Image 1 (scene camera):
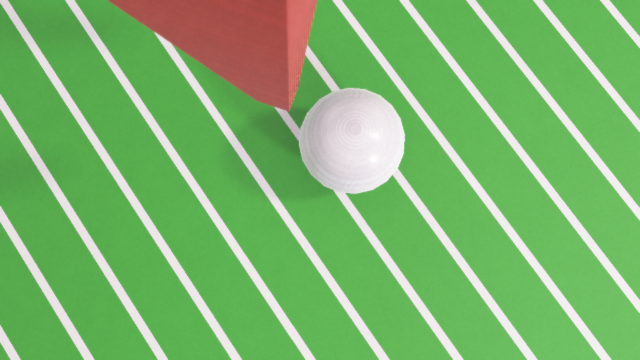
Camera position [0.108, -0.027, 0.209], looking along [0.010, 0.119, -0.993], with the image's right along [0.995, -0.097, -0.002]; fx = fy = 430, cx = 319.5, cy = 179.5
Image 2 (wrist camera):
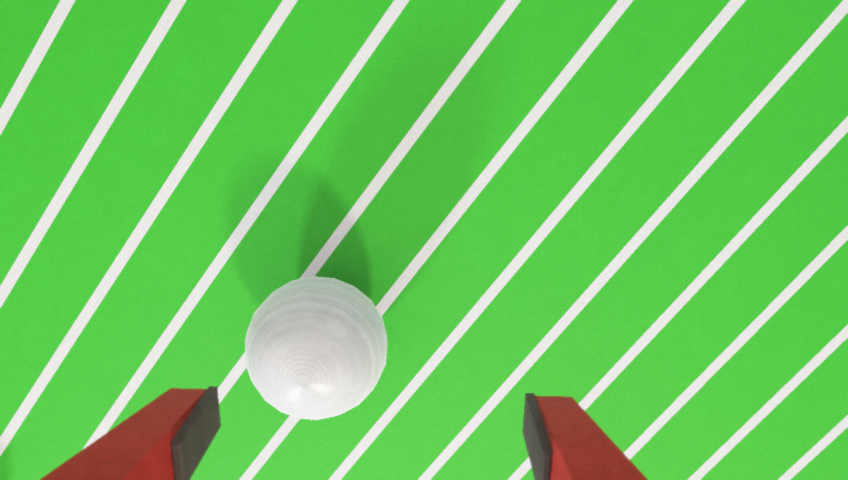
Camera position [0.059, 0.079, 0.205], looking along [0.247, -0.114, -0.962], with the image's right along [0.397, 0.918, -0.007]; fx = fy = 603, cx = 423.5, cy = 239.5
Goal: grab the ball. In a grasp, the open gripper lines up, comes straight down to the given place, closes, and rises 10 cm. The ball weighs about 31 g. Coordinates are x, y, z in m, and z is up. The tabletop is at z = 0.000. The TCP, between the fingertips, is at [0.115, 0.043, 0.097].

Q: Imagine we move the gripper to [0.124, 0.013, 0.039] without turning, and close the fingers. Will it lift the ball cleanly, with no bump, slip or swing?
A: No.

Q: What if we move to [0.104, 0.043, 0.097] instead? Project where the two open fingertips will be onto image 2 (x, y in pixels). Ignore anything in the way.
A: [194, 362] and [504, 369]
